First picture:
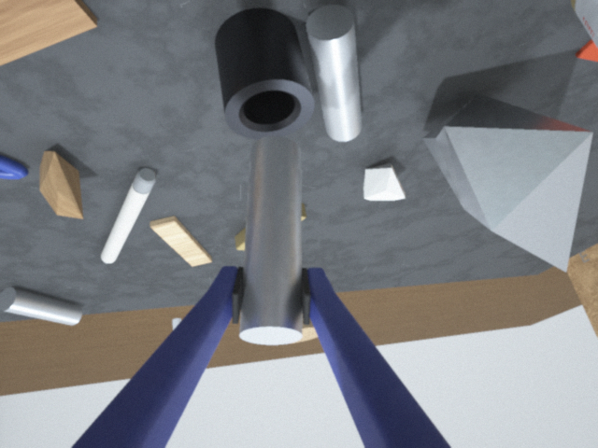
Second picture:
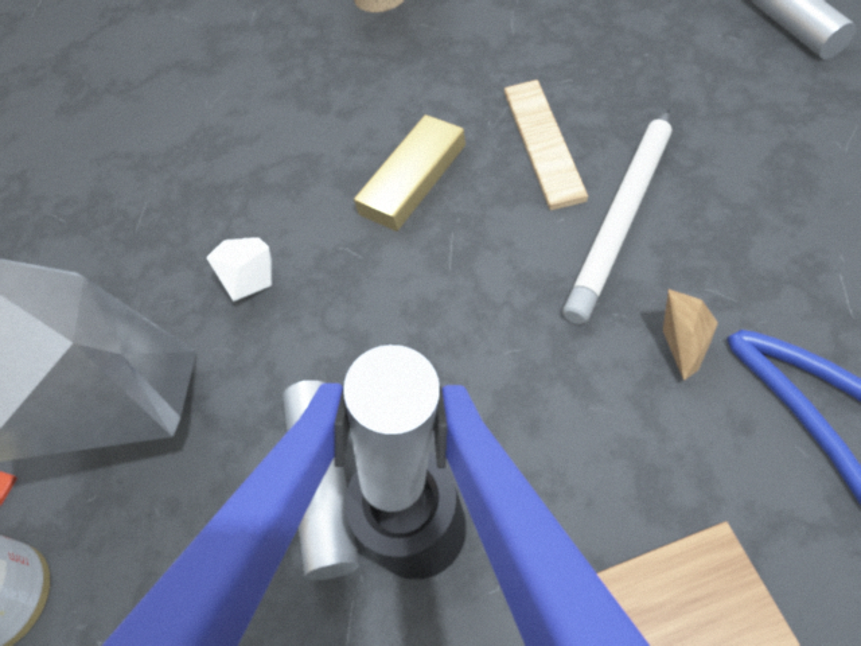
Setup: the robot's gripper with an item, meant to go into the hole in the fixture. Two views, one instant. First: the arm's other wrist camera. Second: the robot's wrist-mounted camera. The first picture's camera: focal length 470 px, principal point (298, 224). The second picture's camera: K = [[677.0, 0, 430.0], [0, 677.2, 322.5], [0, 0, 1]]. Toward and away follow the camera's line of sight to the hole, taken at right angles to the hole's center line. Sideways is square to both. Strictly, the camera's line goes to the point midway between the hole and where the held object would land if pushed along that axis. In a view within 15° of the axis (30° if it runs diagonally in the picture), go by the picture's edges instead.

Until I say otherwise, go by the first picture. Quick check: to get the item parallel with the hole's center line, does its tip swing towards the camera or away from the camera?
towards
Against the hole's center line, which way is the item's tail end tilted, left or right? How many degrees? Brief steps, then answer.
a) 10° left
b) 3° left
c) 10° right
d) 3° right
Tip at (275, 152)
50 mm back along its center line: (272, 286)
If it were straight, that would be at (301, 287)
The difference has a component of 28.5 px left
At about 3.33 px/mm, that's 28.5 / 3.33 = 8.6 mm
Its tail end leans asin(8.6 / 50) = 10° that way, so its tip points right
So: a
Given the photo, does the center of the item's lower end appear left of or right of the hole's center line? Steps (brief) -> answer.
Tip at (275, 152), hole at (270, 112)
Gap along the axis ≈ 17.5 mm
Pushed straight in, it lands at (268, 113)
Its miss has a component of 2.3 px left
Scale that way ≈ 2.74 px/mm
Offset = 2.3 / 2.74 = 0.8 mm
So: left
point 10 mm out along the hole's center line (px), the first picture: (274, 134)
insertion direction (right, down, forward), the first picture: [-0.18, -0.89, 0.43]
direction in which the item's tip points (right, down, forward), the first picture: [0.00, -0.87, 0.49]
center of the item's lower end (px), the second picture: (392, 478)
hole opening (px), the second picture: (400, 498)
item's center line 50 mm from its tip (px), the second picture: (391, 415)
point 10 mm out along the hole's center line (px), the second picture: (394, 488)
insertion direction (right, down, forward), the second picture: [0.13, 0.51, 0.85]
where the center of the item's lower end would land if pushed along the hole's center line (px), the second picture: (403, 497)
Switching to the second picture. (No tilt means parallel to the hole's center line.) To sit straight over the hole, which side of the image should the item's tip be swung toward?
Right
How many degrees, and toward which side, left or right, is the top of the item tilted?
7 degrees, right
